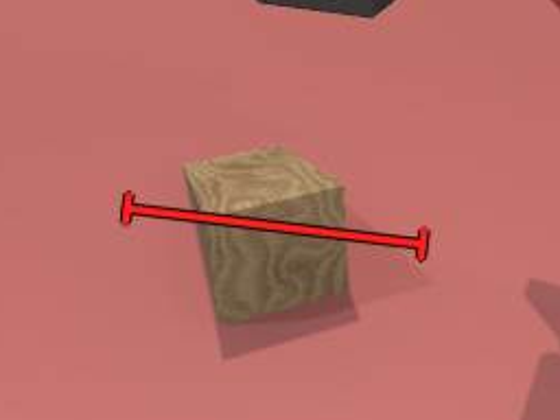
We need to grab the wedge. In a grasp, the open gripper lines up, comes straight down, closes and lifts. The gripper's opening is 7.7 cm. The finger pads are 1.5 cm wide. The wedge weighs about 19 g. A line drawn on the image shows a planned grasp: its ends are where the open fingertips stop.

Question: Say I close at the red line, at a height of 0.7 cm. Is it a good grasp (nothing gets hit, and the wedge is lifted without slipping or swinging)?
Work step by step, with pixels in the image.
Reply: Open fingertips: (127, 208) and (422, 244)
Way in: clear.
The fingers overlap it by 2.0 cm from their tips.
Width at the pads: 4.3 cm
Once gripped, the pads press on it about 5° from head-on.
Weight: about 19 g
Center of mass: (259, 211), 0.4 cm horizontally from the middle of where it's gripped
The pads can hold that.
Answer: Yes.
